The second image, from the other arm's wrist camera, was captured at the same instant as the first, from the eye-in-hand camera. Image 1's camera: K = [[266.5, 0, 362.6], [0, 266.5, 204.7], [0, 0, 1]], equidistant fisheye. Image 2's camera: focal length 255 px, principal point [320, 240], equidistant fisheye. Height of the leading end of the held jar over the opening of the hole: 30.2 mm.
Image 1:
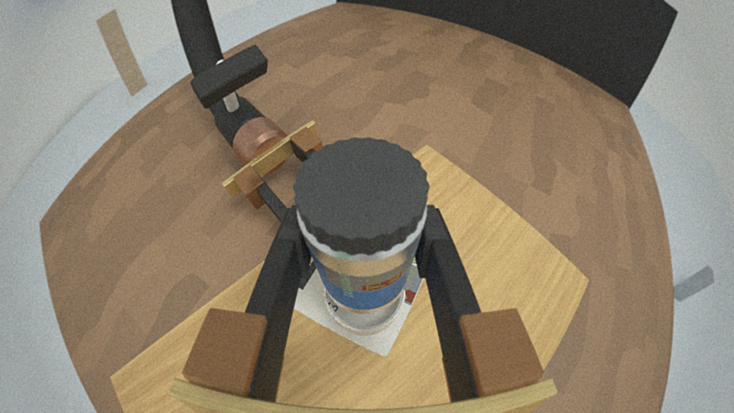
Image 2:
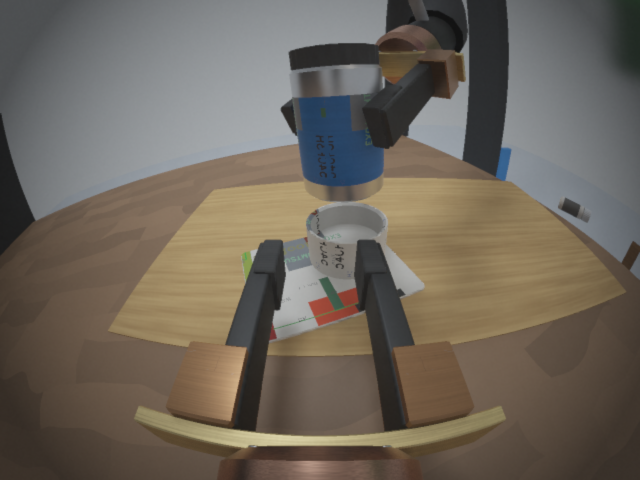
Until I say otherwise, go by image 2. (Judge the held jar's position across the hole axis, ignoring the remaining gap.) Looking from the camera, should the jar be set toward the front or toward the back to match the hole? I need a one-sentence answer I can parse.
It should be set toward the back.

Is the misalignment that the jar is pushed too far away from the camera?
No

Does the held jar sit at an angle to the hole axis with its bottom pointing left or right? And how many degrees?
Right, 1 degree

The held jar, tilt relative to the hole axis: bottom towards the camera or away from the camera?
Away

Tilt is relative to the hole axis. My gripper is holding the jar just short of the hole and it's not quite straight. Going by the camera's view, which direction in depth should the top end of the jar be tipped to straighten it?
Away from the camera
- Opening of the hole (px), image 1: [364, 291]
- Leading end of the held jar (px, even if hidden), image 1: [364, 275]
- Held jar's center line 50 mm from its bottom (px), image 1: [363, 237]
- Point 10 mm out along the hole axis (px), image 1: [364, 287]
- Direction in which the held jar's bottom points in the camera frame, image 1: [0.02, 0.61, 0.79]
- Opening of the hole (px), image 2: [346, 219]
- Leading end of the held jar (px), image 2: [343, 184]
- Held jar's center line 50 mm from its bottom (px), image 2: [339, 114]
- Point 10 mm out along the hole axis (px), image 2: [346, 208]
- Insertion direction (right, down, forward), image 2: [0.07, 0.82, 0.56]
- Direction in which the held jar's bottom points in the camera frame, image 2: [0.10, 0.79, 0.61]
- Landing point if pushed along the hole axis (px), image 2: [344, 221]
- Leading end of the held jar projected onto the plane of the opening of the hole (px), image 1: [364, 287]

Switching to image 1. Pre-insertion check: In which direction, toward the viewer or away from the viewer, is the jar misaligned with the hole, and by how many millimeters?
Away from the viewer, 3 mm

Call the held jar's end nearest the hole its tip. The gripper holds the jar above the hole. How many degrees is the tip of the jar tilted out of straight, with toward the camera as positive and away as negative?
+4°

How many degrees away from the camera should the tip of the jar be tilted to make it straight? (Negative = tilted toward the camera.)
4°
